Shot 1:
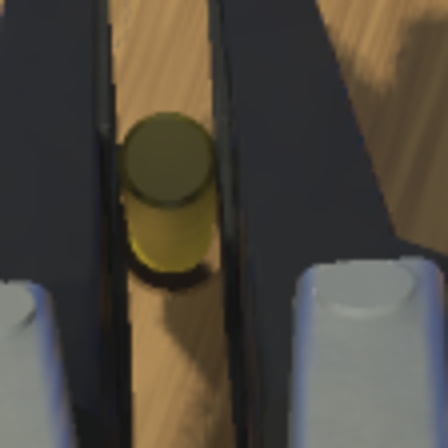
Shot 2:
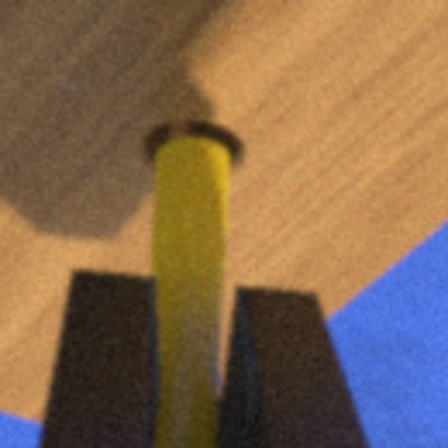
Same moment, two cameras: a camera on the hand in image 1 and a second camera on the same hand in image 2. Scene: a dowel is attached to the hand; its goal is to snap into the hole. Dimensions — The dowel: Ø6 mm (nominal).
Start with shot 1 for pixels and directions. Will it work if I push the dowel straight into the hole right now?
Yes. It's lined up and straight, so push it straight in.
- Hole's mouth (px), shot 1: (173, 234)
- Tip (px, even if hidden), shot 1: (171, 231)
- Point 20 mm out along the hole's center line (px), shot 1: (170, 191)
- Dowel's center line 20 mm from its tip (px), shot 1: (169, 188)
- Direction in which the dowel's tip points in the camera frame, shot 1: [0.00, 0.23, 0.97]
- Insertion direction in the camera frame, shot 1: [0.00, 0.23, 0.97]
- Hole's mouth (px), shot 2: (192, 151)
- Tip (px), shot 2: (193, 154)
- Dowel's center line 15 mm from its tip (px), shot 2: (184, 312)
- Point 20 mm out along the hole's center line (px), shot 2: (180, 365)
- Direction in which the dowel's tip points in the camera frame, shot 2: [0.04, -0.85, 0.53]
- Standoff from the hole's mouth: 0.2 mm
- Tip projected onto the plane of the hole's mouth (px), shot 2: (193, 153)
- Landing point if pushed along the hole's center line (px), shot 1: (172, 231)
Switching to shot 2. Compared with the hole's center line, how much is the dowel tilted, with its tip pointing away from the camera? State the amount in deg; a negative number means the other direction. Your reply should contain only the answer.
0
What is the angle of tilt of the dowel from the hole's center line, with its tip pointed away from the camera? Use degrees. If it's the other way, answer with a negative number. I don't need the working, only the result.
0
